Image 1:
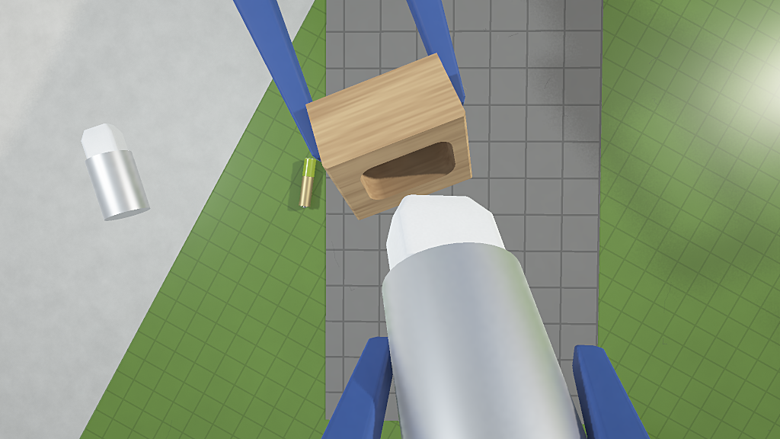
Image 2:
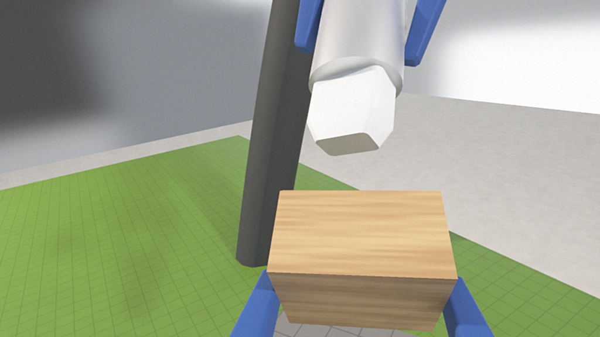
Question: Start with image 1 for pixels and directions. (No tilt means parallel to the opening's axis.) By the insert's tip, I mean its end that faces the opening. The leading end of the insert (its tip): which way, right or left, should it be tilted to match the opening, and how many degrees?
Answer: Left, 6°
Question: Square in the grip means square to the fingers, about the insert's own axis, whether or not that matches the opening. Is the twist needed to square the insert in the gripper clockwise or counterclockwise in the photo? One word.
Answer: counterclockwise
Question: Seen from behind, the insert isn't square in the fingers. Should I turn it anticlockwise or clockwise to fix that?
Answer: anticlockwise
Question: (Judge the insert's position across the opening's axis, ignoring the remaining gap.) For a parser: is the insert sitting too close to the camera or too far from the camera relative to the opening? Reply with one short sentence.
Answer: It is too close to the camera.
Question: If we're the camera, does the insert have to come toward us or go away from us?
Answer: away from us
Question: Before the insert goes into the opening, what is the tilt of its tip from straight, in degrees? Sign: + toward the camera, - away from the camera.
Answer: -15°
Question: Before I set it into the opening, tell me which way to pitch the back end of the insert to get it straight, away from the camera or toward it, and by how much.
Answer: Away from the camera by 15°
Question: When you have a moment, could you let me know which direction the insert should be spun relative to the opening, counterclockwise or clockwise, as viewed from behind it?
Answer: Counterclockwise
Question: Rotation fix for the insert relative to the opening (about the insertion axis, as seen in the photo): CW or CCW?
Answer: CCW
